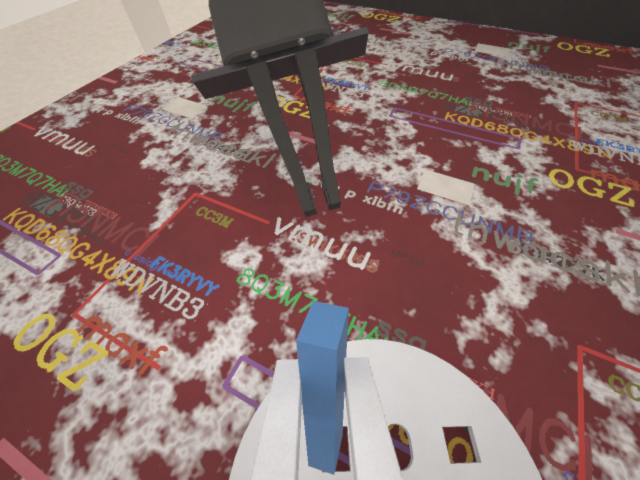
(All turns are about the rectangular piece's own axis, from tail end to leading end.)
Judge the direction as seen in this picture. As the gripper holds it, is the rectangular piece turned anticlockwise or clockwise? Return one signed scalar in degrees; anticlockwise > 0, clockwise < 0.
-17

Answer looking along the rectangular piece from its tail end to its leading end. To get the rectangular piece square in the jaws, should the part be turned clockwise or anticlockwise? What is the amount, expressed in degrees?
Anticlockwise, 17°

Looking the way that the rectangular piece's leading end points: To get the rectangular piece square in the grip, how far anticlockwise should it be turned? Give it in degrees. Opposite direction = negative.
17
